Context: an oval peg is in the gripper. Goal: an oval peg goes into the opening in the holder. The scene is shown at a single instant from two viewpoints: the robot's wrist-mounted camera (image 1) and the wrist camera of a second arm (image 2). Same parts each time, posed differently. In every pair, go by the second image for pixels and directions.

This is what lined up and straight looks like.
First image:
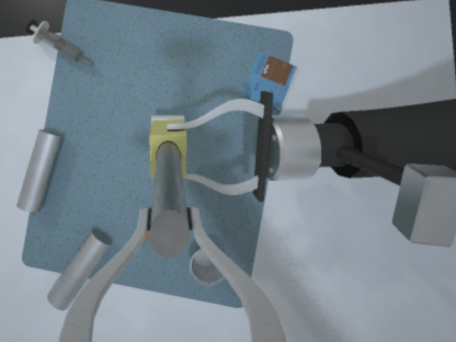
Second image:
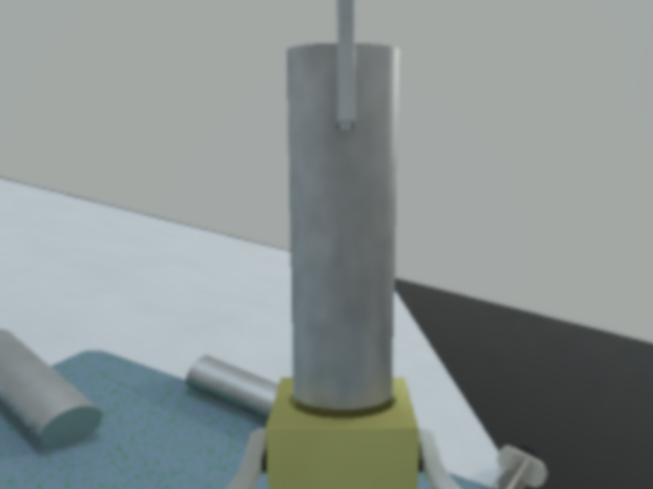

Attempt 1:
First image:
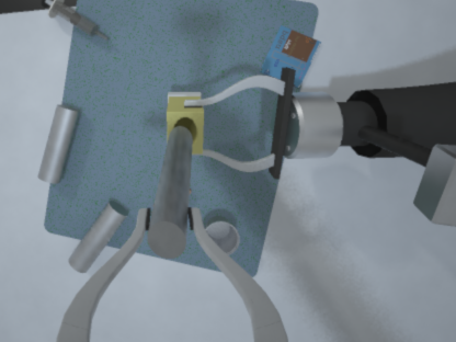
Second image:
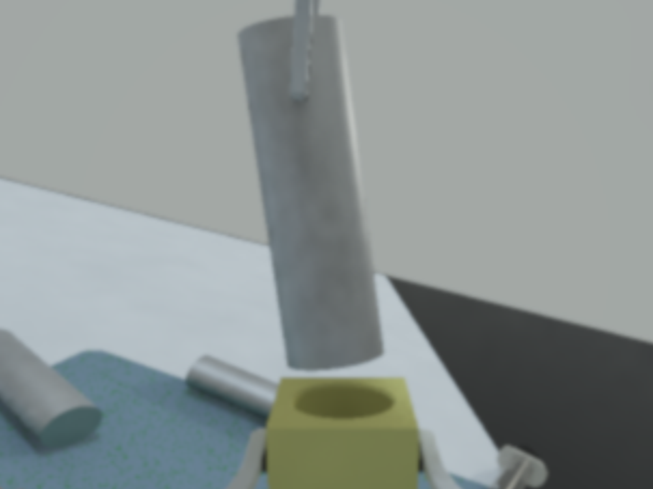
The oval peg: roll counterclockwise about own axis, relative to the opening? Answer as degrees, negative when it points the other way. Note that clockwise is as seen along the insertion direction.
0
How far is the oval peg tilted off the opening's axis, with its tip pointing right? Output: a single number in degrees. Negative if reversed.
+8
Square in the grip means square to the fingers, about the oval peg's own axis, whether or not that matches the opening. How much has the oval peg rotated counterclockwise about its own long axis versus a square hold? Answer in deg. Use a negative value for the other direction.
+1
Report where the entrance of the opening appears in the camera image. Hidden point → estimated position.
[342, 399]

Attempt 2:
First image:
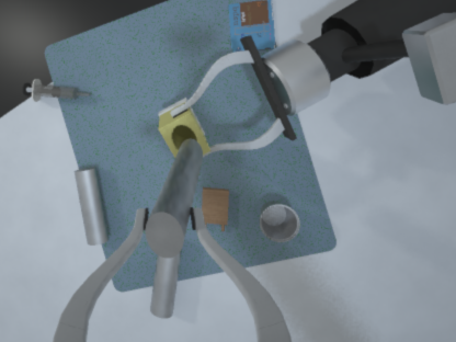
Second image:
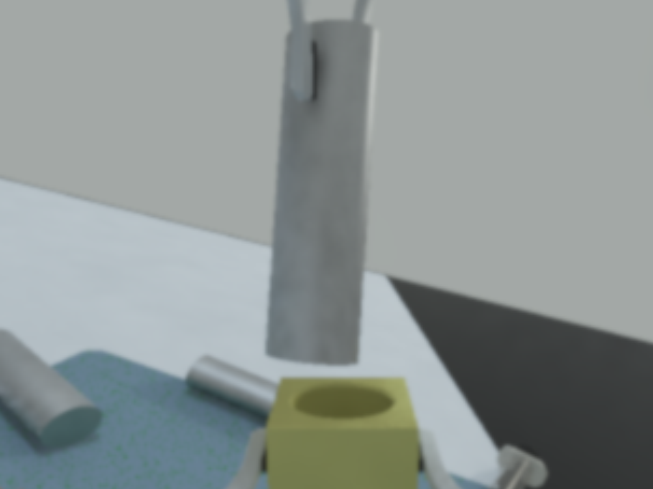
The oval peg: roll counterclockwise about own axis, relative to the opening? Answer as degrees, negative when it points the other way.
-28
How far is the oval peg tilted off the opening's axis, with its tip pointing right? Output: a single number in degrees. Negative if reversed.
-4
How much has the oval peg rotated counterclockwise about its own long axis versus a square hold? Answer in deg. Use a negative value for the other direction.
0
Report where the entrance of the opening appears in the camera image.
[342, 399]
